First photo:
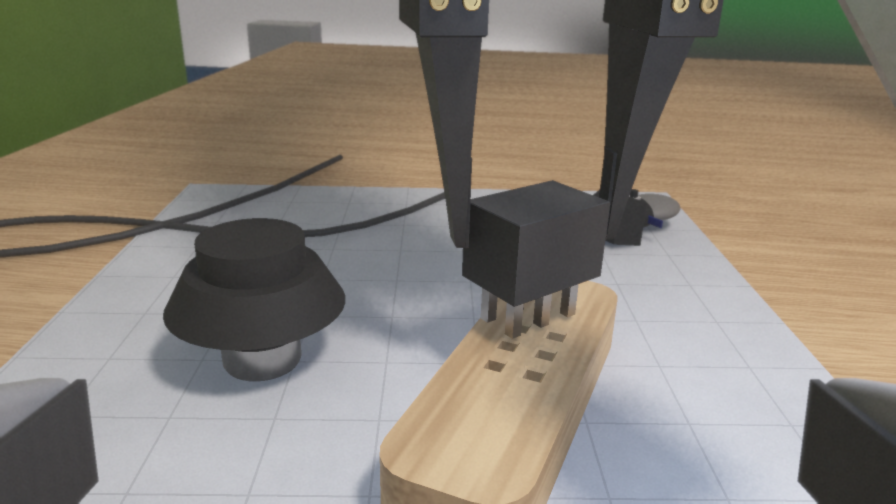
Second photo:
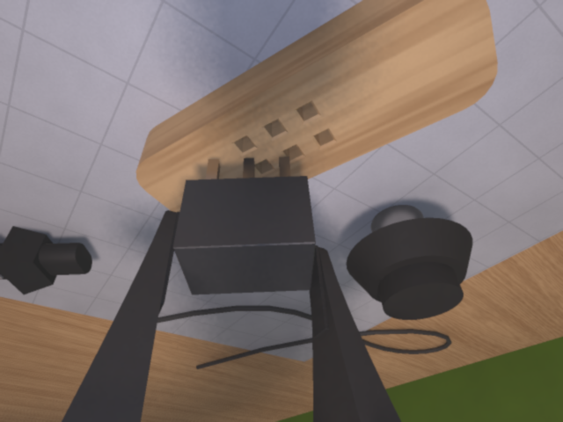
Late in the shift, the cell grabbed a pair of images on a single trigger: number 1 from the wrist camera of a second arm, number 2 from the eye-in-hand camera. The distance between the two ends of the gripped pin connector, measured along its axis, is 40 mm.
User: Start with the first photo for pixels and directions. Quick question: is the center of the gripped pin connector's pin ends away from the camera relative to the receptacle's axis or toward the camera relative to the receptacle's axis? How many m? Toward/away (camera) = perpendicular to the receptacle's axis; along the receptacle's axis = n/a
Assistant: away, 0.0173 m

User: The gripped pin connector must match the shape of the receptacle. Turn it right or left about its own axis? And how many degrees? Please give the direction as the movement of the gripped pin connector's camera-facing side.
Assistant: right, 30 deg

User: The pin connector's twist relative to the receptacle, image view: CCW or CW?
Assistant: CW

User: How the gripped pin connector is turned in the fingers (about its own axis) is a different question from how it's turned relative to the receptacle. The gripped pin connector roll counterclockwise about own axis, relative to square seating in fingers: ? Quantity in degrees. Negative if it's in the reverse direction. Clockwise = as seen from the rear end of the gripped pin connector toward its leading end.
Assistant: 25

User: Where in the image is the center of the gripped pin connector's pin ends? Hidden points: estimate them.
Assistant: [528, 316]

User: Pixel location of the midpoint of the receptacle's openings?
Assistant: [525, 349]

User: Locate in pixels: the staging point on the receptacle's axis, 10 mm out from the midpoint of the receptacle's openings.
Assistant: [528, 320]

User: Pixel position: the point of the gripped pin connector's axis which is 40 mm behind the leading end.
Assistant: [537, 201]

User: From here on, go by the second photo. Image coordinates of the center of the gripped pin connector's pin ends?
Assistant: [250, 174]

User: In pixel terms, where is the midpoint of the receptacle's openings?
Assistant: [284, 142]

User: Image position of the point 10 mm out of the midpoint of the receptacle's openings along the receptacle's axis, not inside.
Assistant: [285, 162]

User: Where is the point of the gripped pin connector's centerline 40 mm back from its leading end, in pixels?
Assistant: [248, 270]

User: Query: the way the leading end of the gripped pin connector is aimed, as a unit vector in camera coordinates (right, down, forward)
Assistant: [-0.04, -0.75, 0.66]

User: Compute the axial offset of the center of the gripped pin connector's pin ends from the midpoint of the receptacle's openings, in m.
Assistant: 0.0018 m

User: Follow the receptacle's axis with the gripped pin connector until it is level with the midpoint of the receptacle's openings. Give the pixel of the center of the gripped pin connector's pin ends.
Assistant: [250, 171]

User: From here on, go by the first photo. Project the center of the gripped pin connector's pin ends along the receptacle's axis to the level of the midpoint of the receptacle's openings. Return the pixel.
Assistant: [527, 321]
